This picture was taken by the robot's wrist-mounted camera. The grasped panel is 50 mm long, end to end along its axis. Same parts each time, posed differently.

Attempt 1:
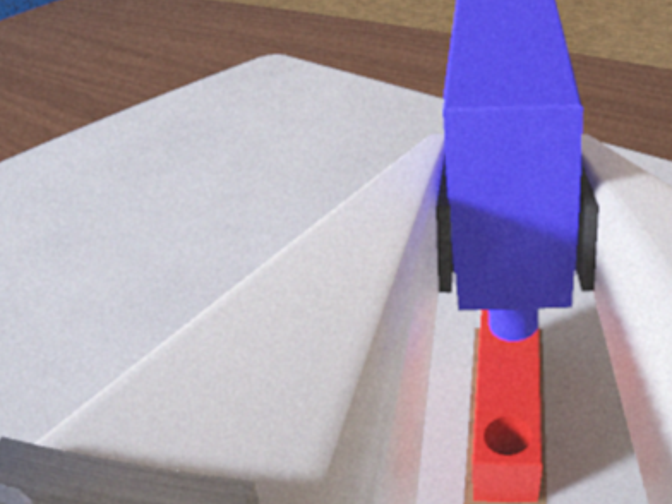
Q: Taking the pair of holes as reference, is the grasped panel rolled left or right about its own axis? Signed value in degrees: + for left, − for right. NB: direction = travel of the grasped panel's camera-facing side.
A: -2
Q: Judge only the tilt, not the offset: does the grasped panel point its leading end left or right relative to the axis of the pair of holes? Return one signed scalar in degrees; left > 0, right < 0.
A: -2
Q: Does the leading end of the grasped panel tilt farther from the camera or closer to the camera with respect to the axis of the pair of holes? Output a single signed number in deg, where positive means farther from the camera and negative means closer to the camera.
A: -3
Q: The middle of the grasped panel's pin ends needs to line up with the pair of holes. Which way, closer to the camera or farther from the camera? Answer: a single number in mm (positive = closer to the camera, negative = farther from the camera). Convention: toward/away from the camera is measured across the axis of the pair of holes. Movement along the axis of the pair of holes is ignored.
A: 6.8
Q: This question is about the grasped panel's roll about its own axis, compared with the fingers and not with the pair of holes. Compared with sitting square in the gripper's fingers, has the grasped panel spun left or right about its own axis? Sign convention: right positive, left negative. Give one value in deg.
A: -1
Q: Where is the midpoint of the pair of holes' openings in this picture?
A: (508, 367)
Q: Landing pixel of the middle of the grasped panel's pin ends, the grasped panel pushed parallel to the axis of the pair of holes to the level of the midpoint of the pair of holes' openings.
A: (509, 343)

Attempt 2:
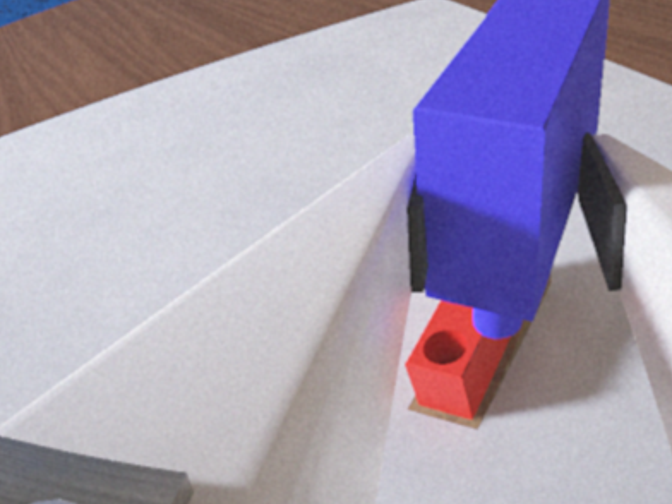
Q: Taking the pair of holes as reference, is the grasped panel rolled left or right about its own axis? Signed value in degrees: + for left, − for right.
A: -4
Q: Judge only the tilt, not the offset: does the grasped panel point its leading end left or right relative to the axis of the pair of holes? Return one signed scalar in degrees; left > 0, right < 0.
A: 7
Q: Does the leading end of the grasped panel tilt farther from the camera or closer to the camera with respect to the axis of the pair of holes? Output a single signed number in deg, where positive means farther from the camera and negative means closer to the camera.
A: -2
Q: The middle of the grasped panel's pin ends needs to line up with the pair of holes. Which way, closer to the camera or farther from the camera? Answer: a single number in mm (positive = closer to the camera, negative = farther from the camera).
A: -11.5
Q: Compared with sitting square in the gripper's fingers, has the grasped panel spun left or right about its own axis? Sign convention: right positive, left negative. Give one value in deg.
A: -18
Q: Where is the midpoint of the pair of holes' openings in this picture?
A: (475, 288)
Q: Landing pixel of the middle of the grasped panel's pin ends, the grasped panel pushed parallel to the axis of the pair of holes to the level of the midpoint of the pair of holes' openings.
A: (530, 319)

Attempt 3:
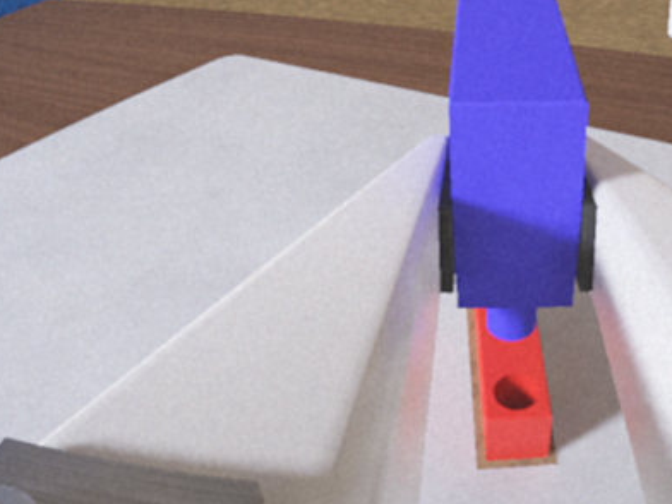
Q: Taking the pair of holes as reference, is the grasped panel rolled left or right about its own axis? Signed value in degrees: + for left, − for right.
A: 3
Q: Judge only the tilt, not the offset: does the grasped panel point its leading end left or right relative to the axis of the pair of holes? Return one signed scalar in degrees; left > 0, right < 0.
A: -1
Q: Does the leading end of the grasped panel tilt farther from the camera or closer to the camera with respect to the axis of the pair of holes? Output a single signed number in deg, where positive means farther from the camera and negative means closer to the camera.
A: -4
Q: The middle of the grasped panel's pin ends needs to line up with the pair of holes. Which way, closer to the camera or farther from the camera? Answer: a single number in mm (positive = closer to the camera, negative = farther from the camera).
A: -3.5
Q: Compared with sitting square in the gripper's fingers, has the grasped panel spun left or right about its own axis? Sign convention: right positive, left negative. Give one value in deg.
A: 0
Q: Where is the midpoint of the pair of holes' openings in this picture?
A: (508, 329)
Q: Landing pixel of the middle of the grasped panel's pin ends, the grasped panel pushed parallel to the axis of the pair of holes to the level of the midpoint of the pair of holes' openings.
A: (506, 340)

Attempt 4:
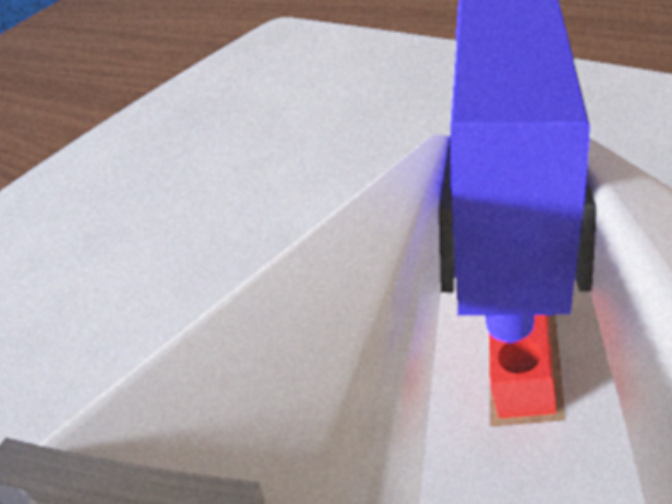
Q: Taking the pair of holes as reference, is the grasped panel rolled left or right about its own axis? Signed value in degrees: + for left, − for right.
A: 0
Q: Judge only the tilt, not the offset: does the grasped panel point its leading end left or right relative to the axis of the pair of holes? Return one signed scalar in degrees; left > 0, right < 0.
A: 8
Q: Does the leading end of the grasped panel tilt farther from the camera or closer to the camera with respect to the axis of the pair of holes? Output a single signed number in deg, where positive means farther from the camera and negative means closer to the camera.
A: -6
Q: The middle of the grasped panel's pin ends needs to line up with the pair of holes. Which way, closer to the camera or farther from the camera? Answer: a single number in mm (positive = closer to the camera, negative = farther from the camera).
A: -10.6
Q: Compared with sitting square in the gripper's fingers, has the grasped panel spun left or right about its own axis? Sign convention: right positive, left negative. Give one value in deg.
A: 0
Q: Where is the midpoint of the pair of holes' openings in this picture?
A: (516, 292)
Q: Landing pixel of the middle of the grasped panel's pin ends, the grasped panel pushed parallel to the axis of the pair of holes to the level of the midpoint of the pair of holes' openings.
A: (519, 329)

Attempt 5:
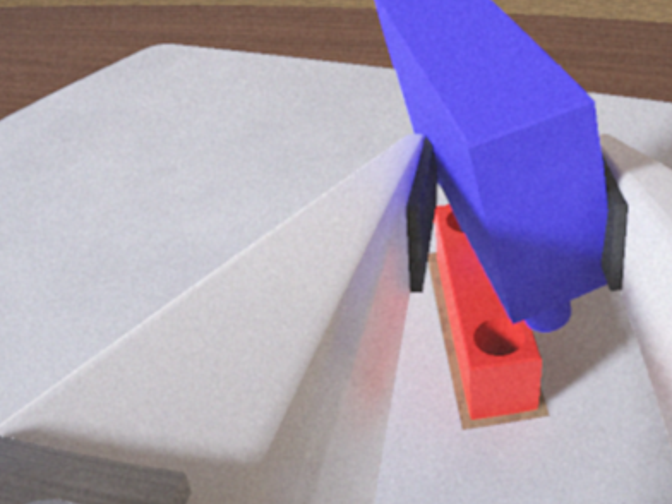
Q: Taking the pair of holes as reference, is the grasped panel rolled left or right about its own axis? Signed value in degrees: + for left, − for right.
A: -9
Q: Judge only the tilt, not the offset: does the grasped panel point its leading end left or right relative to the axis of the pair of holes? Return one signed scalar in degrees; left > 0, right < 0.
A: -10
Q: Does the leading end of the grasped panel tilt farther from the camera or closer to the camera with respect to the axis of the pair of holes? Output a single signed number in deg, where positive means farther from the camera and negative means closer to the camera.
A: 3
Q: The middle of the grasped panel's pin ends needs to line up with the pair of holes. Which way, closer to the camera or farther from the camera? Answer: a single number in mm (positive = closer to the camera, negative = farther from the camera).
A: -0.6
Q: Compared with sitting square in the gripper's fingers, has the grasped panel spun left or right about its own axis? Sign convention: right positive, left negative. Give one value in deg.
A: 20
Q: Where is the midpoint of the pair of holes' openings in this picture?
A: (481, 273)
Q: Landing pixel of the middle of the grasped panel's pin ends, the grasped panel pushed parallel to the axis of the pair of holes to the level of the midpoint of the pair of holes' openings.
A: (512, 275)

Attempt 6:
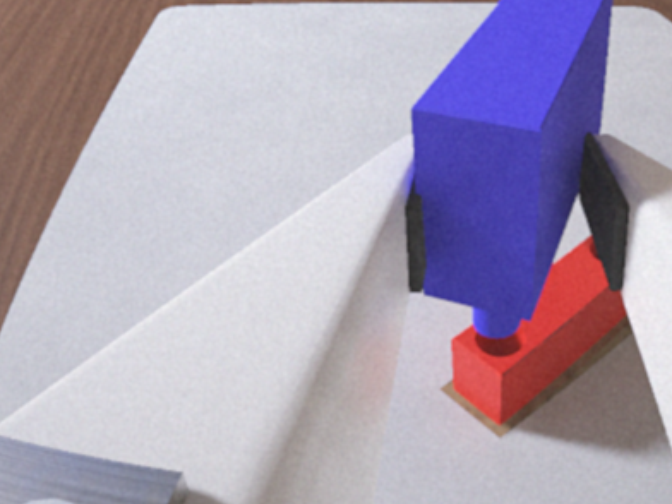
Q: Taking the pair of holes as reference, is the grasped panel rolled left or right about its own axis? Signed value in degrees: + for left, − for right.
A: -26
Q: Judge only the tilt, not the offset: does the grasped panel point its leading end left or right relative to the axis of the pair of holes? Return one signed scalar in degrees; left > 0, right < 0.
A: 0
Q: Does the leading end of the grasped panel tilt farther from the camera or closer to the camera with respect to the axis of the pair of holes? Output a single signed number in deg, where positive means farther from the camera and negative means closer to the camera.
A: 0
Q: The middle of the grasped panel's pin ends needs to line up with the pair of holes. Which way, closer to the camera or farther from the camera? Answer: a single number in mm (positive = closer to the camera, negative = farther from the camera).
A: 0.6
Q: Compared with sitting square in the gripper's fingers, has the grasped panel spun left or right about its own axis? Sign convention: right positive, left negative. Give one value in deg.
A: -19
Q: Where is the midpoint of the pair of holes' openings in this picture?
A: (559, 291)
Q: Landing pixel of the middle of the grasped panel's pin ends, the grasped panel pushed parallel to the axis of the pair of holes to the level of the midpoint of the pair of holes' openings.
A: (522, 286)

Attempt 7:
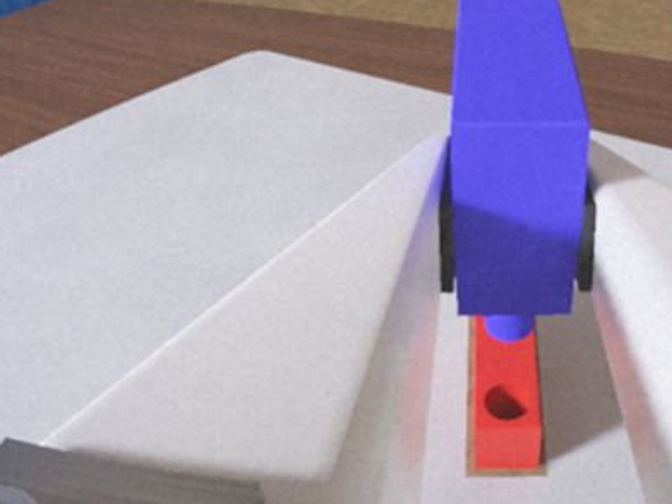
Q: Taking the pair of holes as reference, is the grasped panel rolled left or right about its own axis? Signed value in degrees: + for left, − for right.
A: 0
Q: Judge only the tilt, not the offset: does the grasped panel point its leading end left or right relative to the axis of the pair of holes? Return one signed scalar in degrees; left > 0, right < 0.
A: 0
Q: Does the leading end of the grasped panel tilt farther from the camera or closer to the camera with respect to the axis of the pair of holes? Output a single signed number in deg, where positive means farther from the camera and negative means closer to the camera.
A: 0
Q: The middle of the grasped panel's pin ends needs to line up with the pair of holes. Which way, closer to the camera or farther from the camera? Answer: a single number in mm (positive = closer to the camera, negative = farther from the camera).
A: 0.0
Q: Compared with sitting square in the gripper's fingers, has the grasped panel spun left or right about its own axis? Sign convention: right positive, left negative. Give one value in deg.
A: 0
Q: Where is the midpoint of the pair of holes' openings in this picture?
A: (505, 337)
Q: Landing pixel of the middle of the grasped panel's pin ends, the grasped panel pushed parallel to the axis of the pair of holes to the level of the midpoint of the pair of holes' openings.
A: (505, 337)
